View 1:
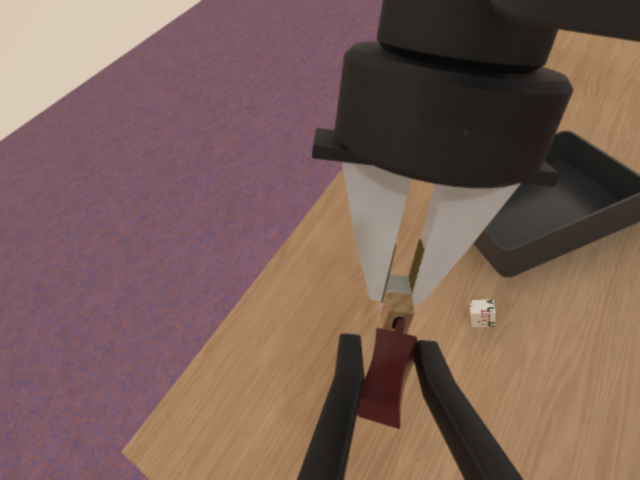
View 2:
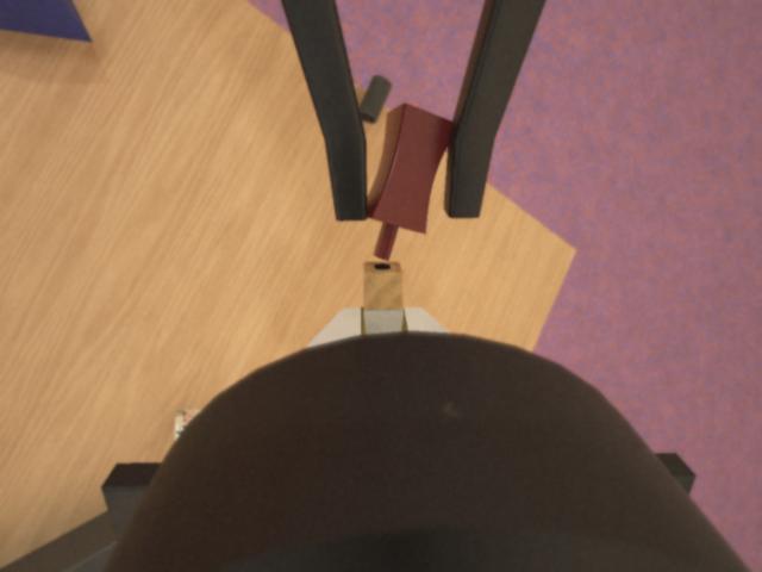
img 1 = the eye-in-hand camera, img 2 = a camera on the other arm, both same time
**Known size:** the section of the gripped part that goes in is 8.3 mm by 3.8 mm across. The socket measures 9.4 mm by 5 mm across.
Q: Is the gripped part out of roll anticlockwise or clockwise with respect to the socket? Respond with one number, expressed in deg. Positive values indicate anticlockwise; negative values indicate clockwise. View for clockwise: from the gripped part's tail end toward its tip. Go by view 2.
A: 13

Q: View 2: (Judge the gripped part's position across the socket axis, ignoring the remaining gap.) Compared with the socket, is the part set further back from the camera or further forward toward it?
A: Further forward

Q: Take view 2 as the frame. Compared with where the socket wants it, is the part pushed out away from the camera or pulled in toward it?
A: Pulled in

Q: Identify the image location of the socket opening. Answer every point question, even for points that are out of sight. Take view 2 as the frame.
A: (382,266)

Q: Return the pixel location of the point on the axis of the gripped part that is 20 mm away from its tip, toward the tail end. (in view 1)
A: (391,362)

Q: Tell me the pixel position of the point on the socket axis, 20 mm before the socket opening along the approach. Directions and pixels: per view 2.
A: (382,201)

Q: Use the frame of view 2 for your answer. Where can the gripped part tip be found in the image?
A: (380,258)

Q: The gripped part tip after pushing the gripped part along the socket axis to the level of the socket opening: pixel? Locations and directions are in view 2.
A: (380,269)

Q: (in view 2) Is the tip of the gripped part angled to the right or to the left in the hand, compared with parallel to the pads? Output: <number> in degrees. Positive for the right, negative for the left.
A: -17

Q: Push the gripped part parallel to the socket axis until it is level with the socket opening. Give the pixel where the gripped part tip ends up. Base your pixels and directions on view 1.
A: (401,318)

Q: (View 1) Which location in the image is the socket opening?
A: (397,323)

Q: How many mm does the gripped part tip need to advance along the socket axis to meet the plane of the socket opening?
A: 3.4 mm

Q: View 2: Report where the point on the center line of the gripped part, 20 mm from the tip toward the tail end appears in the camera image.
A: (399,193)

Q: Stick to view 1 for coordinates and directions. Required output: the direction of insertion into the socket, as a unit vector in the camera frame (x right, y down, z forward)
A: [0.06, -0.64, 0.77]

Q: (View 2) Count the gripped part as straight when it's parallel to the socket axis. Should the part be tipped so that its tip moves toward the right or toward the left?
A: Its tip should move toward the right.

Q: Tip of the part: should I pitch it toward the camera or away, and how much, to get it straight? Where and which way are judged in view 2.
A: Away, 8°

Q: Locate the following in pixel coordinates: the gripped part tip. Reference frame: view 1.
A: (401,324)

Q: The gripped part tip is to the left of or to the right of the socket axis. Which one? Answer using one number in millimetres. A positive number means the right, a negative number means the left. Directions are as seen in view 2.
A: -0.5

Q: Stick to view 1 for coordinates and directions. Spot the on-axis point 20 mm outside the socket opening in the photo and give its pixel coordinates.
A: (402,360)
